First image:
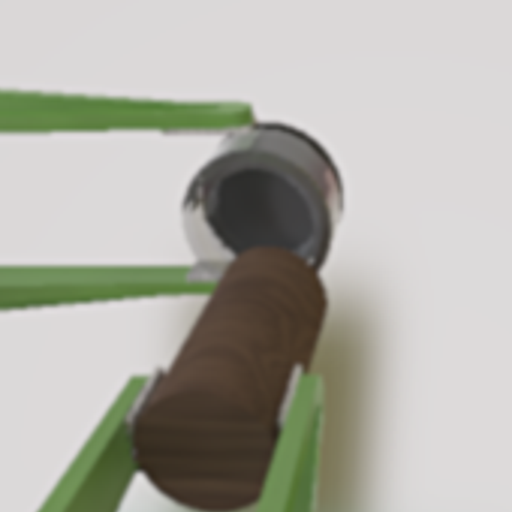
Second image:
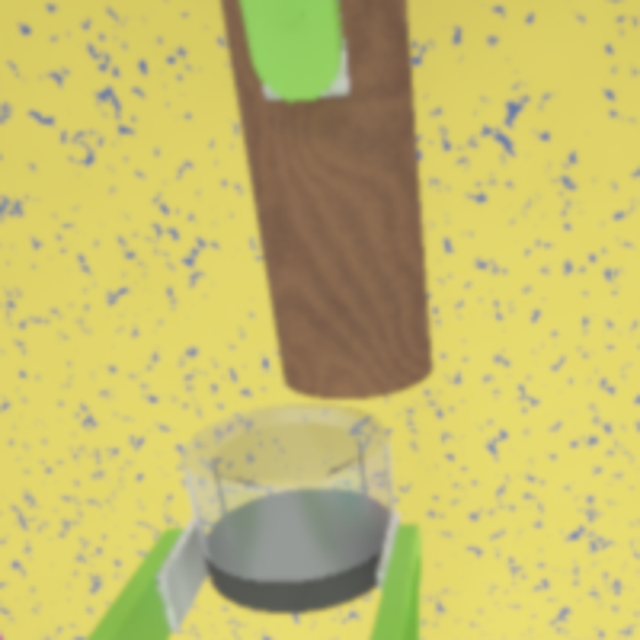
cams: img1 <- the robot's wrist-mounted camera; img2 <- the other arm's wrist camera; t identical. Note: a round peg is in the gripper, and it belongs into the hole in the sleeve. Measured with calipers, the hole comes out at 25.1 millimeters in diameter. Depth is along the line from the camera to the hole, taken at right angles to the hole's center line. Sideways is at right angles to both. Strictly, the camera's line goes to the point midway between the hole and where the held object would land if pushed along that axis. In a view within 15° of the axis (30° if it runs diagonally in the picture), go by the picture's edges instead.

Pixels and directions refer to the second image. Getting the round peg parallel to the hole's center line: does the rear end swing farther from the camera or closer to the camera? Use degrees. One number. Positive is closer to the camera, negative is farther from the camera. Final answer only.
0
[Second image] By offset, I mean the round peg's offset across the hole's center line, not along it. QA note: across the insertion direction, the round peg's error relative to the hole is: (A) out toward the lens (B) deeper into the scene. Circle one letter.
B
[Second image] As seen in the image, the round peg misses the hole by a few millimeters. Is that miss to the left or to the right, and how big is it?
To the right, 14 mm
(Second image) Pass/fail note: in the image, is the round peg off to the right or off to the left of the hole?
Off to the right
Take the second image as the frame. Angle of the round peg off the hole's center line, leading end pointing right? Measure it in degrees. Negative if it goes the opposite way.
0
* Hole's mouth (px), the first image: (256, 227)
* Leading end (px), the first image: (273, 299)
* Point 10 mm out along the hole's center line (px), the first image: (248, 243)
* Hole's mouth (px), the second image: (285, 441)
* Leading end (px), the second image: (358, 371)
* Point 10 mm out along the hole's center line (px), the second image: (275, 383)
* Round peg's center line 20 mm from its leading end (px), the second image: (343, 243)
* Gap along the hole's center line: 1.0 cm
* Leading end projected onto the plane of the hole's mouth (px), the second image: (365, 429)
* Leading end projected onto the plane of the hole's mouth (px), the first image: (281, 281)
